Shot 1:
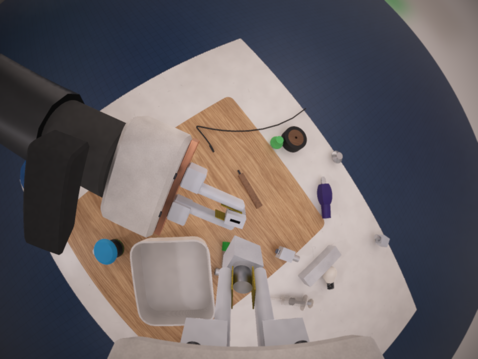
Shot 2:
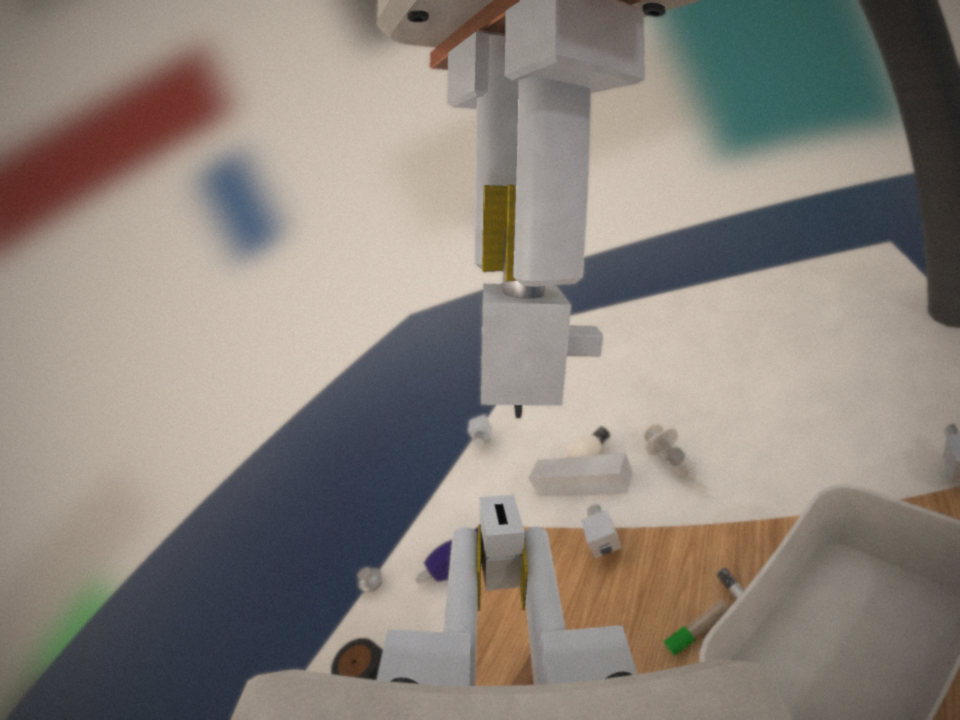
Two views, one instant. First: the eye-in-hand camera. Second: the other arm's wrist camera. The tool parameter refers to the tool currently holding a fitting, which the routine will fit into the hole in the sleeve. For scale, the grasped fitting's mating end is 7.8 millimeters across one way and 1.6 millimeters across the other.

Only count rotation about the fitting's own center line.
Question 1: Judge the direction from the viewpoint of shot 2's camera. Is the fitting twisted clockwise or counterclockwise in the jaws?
Clockwise

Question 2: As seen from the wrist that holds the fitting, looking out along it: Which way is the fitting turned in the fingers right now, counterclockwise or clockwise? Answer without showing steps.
Clockwise

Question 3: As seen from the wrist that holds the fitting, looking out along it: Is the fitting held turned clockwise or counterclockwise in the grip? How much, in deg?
Clockwise, 24.9°

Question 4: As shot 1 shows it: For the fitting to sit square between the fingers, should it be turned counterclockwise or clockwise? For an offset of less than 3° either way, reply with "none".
Counterclockwise

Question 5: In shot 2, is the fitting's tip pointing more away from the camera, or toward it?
Away
